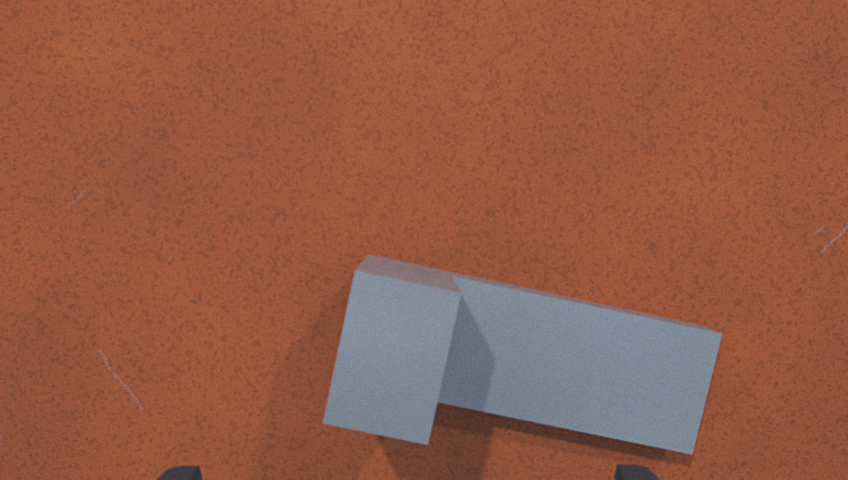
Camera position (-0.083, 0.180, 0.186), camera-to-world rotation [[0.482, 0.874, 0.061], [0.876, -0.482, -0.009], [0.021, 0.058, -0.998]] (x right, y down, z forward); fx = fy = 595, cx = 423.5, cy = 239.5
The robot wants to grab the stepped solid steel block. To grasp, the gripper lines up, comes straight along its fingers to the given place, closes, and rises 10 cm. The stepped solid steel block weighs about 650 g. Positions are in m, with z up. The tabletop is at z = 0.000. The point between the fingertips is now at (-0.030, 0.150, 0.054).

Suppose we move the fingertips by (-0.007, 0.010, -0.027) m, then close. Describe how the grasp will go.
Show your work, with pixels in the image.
Open fingertips: (258, 387) and (603, 387)
Their height above the table: 0.027 m
Way in: clear.
The fingers overlap it by 0.021 m from their tips.
Width at the pads: 0.026 m
Once gripped, the pads press on it about 5° from head-on.
Weight: about 650 g
Center of mass: (480, 348)
The pads can hold that.
Answer: It's held firmly, and lifts cleanly.

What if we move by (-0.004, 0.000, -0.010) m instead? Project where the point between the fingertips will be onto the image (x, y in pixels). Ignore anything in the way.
(402, 439)

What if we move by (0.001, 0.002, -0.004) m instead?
(420, 461)

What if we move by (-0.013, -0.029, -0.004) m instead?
(274, 475)

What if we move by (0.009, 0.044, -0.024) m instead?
(571, 380)

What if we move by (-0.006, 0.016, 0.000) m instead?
(457, 416)
